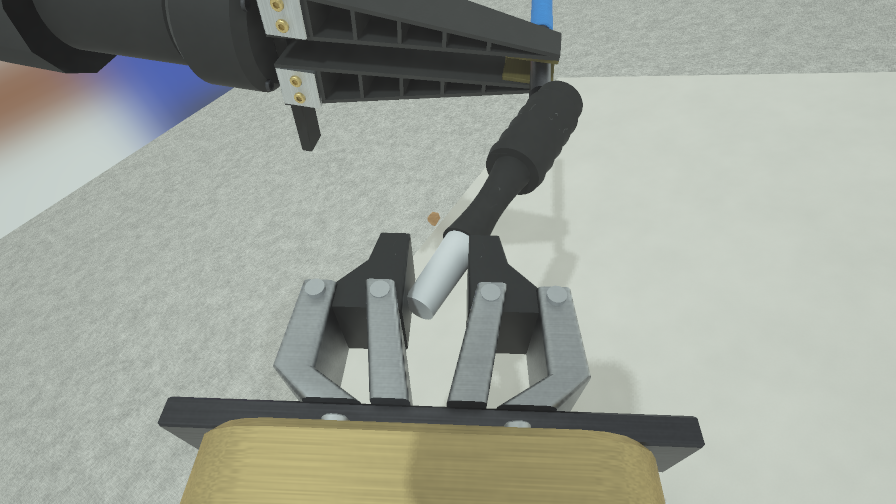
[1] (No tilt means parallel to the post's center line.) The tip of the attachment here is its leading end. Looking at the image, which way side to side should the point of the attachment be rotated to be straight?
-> Left
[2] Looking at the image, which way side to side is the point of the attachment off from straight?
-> Right
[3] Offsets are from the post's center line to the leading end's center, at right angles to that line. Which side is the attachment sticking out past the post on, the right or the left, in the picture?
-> right
